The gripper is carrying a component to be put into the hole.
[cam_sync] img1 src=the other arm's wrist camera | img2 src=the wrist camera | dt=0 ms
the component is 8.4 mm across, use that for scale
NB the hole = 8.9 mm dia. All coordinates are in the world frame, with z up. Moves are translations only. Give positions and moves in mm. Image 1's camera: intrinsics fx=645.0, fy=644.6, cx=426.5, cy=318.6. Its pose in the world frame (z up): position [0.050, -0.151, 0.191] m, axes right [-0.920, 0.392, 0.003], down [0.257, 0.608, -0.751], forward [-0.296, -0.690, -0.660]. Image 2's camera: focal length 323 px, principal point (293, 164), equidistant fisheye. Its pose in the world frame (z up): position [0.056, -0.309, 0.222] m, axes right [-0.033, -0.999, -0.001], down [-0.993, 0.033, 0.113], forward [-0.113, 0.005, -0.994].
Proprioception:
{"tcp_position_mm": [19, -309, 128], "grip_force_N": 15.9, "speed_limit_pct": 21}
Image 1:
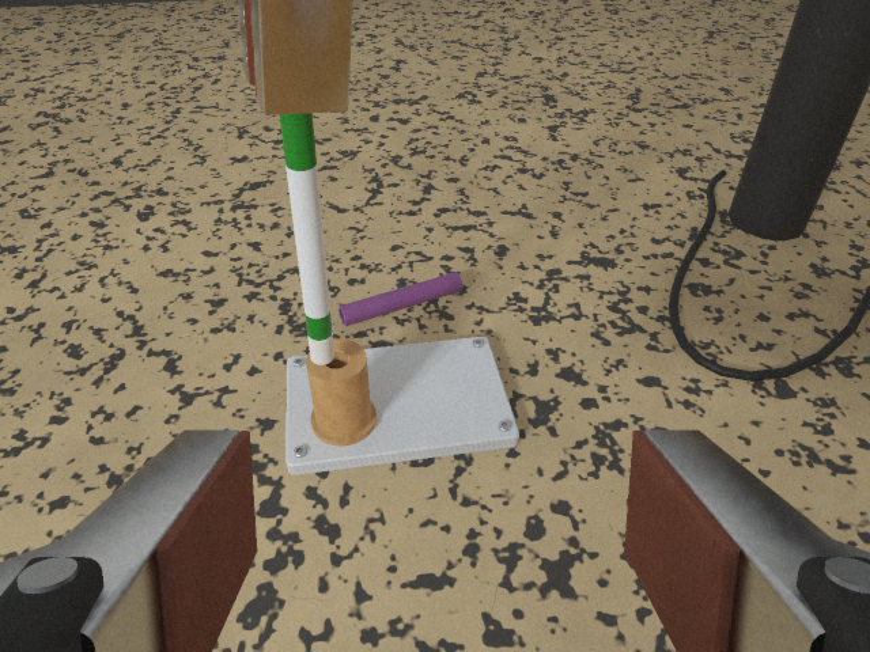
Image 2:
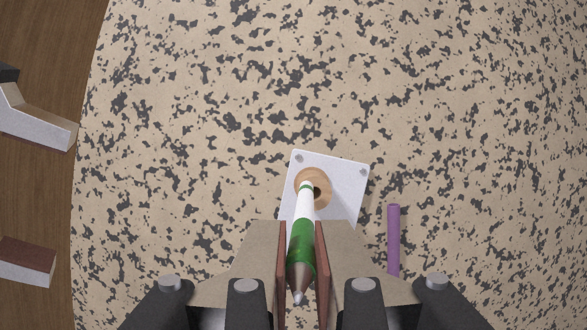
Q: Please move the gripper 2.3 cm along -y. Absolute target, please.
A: [19, -332, 128]

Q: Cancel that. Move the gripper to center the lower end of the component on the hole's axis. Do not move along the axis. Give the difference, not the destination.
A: [-6, -5, 0]

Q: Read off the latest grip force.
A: 15.9 N
